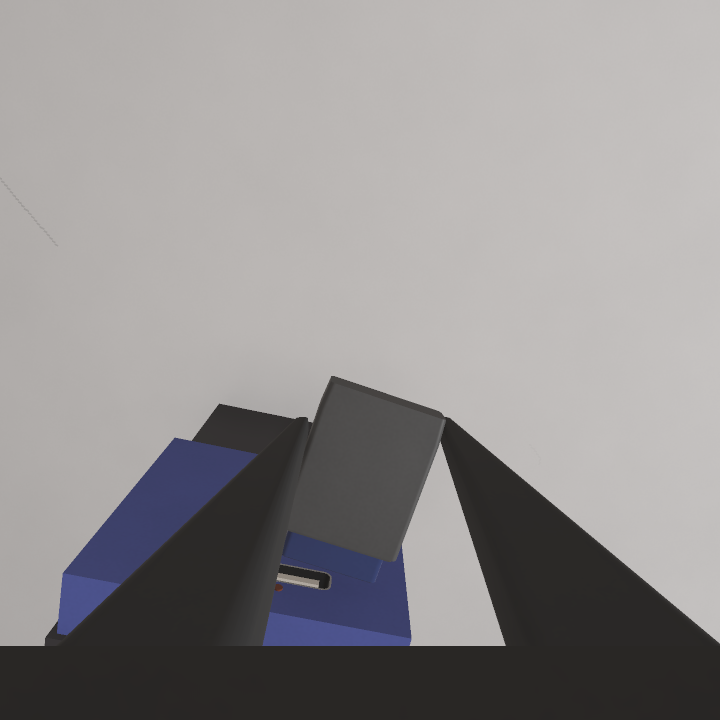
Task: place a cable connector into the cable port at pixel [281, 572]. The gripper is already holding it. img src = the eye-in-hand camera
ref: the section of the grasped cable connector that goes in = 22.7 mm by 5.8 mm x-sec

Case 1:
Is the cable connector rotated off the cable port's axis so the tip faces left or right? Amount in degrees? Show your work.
Tip at (327, 564)
30 mm back along its center line: (370, 444)
If it were straight, that would be at (354, 445)
The difference has a component of 16.5 px right
At about 4.52 px/mm, that's 16.5 / 4.52 = 3.7 mm
Its back end leans asin(3.7 / 30) = 7° that way, so its tip points left
Final answer: 7 degrees left
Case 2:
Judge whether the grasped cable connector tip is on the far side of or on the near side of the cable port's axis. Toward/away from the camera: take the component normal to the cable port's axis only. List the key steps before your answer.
Tip at (327, 564), cable port at (281, 572)
Gap along the axis ≈ 5.7 mm
Pushed straight in, it lands at (323, 585)
Its miss has a component of 3.9 px to the near side
Scale that way ≈ 2.65 px/mm
Offset = 3.9 / 2.65 = 1.5 mm
Final answer: Near side
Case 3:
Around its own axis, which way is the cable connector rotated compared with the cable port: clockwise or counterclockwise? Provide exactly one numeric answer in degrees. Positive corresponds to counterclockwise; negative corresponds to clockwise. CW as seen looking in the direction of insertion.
+1
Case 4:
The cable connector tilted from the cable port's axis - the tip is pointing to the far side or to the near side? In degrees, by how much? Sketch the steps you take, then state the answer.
Tip at (327, 564)
30 mm back along its center line: (370, 444)
If it were straight, that would be at (354, 445)
The difference has a component of 6.2 px to the far side
At about 1.75 px/mm, that's 6.2 / 1.75 = 3.5 mm
Its back end leans asin(3.5 / 30) = 7° that way, so its tip points to the near side
Final answer: 7 degrees to the near side
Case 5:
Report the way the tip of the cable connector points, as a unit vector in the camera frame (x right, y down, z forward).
[-0.33, 0.94, 0.13]
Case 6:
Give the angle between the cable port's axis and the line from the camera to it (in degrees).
55
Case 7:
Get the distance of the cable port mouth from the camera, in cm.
14.9 cm
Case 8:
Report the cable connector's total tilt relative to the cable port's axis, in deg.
10
